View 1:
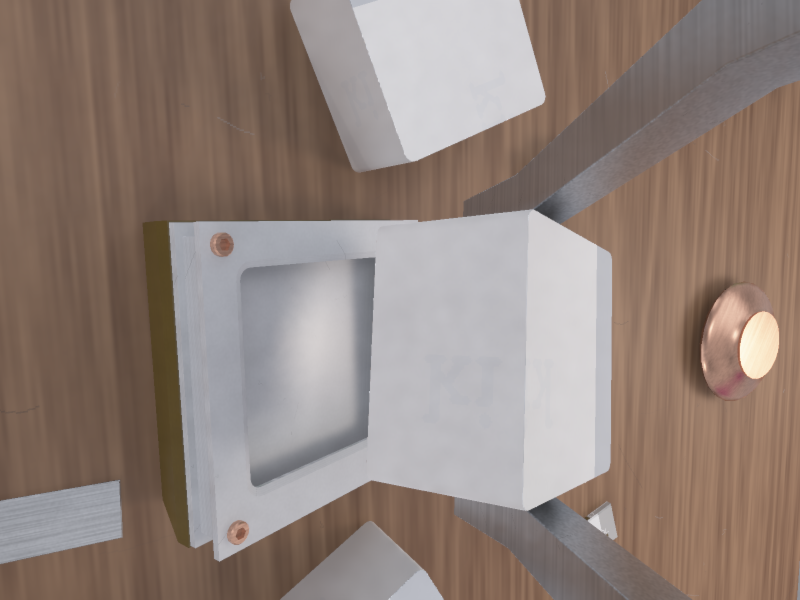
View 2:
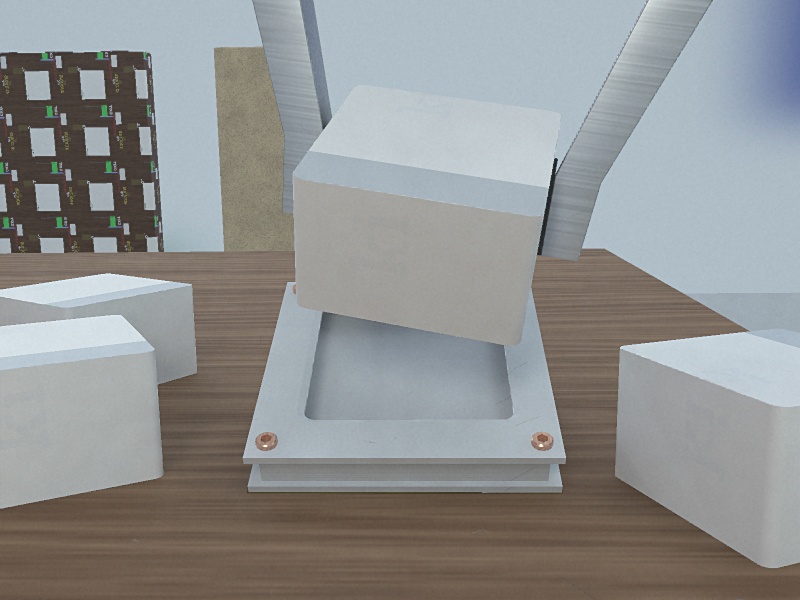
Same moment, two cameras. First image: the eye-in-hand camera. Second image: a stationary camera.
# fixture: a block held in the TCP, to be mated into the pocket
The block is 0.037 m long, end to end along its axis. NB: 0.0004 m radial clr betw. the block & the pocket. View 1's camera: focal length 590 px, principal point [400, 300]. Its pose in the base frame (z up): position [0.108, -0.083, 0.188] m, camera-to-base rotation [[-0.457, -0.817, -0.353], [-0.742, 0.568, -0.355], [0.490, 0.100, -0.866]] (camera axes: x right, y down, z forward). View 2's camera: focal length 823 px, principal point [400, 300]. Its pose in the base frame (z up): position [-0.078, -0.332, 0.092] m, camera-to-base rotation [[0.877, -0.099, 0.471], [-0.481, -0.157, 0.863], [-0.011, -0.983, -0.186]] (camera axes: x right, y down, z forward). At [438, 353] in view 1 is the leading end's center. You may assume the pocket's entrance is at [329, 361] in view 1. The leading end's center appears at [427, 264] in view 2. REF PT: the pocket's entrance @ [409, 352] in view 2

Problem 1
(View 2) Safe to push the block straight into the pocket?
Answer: No. Tilt the block's tail end 4.2 degrees to the left and 3.2 degrees further from the camera, pivoting on its leading end. Turn it 11.8 degrees anticlockwise, as seen from its tail end. Move the block 5.4 mm to the left and 5.7 mm further from the camera. Then push it straight in.
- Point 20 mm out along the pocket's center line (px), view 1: [381, 370]
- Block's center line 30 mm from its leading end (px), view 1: [547, 357]
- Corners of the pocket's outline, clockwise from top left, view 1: [242, 268], [389, 256], [393, 429], [253, 492]
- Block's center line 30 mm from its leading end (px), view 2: [435, 166]
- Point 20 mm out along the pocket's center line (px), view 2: [408, 297]
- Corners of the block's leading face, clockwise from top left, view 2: [354, 197], [541, 228], [519, 348], [293, 306]
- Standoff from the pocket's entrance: 34.9 mm
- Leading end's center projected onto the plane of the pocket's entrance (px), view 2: [427, 363]
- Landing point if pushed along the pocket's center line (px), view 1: [341, 339]
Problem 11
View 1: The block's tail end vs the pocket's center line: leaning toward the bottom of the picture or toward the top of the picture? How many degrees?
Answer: Up, 5.0 degrees
